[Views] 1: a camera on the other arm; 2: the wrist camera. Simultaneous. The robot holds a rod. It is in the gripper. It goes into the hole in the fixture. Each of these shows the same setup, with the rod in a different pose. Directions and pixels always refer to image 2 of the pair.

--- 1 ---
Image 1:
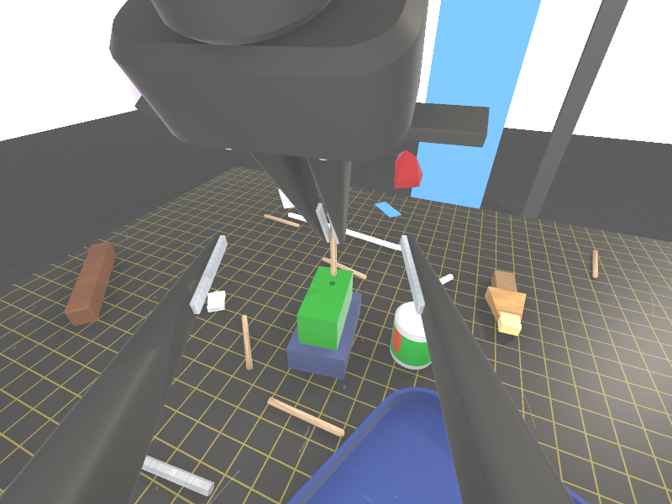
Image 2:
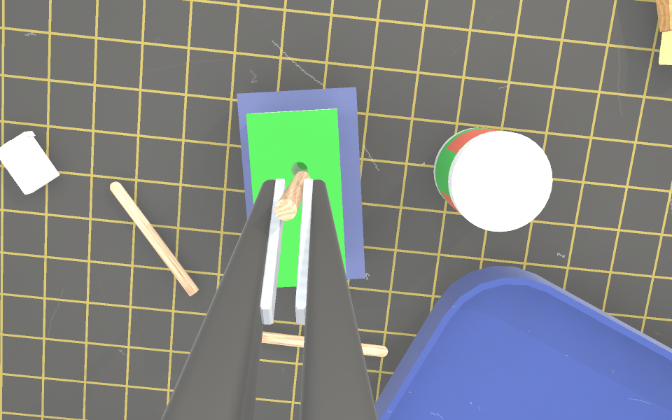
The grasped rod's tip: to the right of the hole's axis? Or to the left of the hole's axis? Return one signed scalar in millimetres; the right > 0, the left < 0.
+1
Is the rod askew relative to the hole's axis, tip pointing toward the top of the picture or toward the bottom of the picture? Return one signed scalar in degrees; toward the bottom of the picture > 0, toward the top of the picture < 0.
0
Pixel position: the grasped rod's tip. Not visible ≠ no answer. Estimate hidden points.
[302, 177]

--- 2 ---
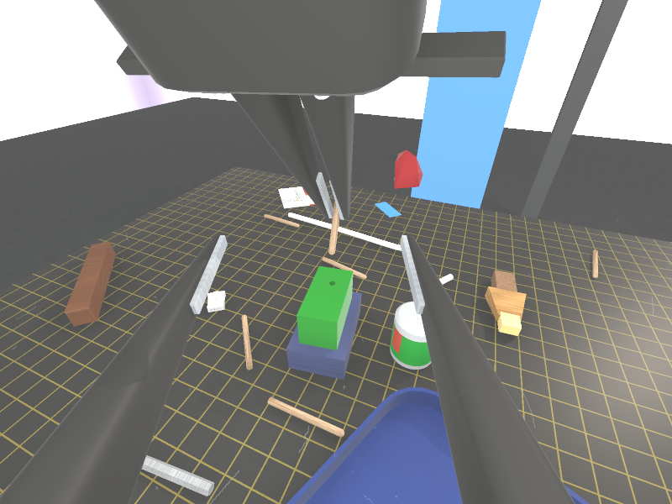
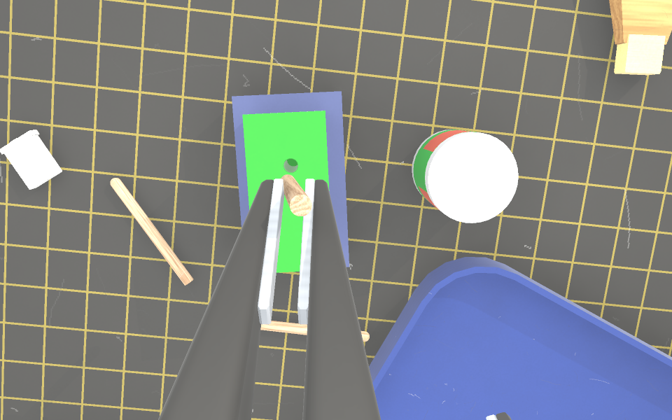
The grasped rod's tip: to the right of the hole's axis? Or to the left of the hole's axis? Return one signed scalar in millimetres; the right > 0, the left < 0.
0
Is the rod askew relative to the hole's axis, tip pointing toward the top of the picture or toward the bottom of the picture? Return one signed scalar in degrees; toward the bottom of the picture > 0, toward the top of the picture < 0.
+2
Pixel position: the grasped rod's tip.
[287, 181]
